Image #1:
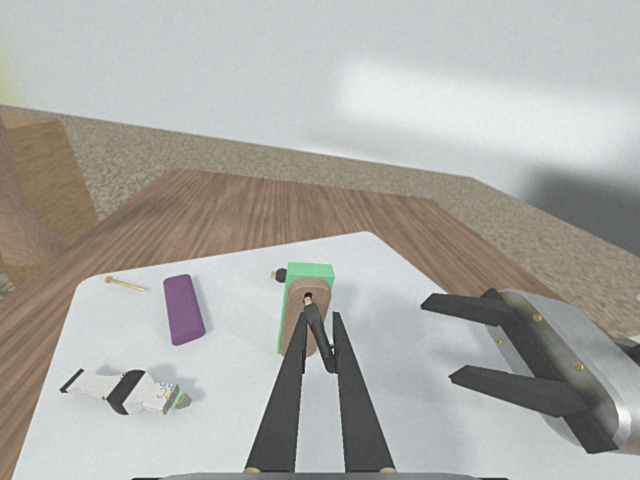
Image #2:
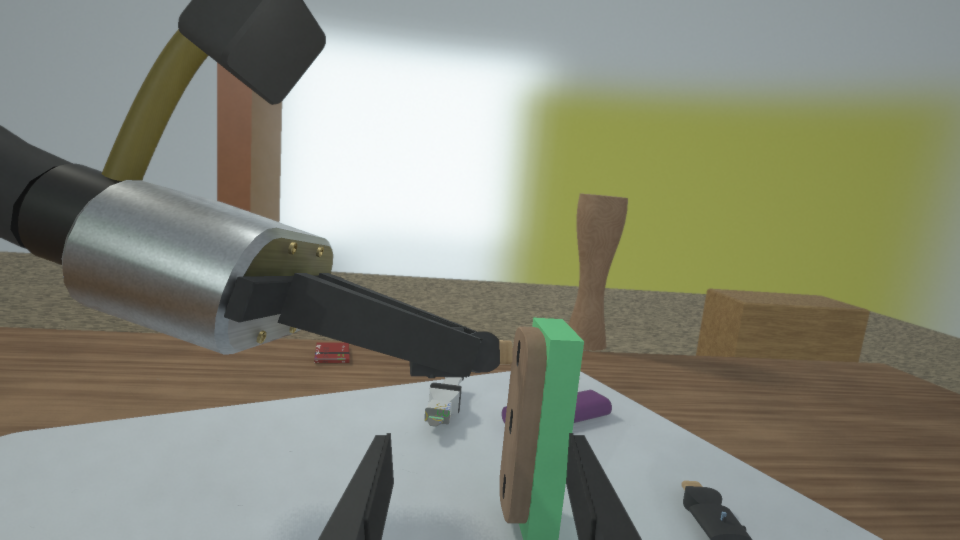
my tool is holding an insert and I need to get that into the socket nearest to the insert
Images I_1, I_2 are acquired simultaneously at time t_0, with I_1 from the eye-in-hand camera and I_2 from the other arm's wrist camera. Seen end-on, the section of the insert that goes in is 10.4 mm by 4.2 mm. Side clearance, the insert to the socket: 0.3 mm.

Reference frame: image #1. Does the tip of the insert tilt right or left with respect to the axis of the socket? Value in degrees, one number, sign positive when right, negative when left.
-11
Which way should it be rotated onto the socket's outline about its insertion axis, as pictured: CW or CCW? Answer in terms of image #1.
CW
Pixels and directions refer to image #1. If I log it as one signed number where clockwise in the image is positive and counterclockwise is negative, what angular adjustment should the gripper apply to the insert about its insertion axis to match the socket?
22°
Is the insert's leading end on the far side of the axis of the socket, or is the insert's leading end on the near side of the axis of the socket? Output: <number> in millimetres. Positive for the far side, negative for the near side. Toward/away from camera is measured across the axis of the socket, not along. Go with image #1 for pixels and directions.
0
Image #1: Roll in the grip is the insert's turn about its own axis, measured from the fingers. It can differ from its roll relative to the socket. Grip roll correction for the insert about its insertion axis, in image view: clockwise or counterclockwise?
clockwise
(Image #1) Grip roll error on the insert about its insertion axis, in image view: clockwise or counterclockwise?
counterclockwise
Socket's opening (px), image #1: (307,298)
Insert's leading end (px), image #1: (308,301)
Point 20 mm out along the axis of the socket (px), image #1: (310,323)
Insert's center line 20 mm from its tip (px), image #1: (317,327)
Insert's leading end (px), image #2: (510,352)
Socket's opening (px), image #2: (518,353)
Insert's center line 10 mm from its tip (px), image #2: (488,352)
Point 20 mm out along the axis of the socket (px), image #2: (472,351)
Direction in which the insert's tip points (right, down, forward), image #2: [0.95, 0.06, 0.31]
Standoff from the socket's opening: 3 mm
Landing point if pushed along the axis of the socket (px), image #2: (518,352)
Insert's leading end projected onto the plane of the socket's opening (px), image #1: (307,297)
